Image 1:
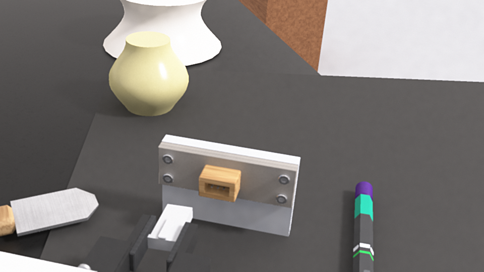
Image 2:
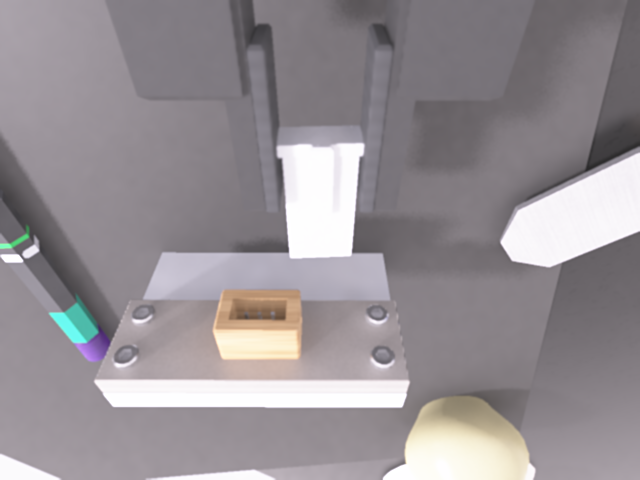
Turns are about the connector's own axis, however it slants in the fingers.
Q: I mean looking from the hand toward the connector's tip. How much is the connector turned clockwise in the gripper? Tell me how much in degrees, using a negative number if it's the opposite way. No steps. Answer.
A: -2.8
